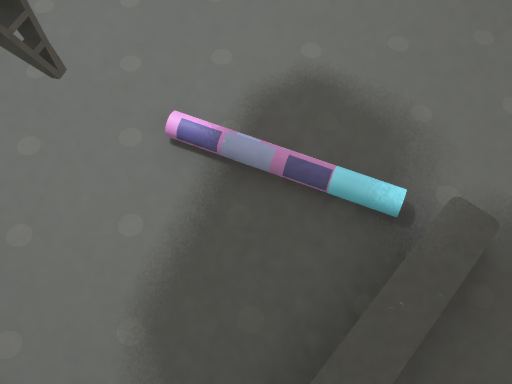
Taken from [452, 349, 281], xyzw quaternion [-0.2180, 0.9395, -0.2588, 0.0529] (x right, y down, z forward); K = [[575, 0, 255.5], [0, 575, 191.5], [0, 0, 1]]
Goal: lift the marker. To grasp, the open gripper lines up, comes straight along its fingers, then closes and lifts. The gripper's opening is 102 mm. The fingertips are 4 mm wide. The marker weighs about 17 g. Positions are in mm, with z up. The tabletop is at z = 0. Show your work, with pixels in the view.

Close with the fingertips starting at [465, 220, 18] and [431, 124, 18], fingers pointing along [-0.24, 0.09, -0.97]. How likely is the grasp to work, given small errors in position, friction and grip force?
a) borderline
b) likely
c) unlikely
Open fingertips: [336, 249] and [457, 136]
Their height above the table: 18 mm
Way in: clear.
Between the pads: nothing. They close 2 mm short of it.
Answer: c
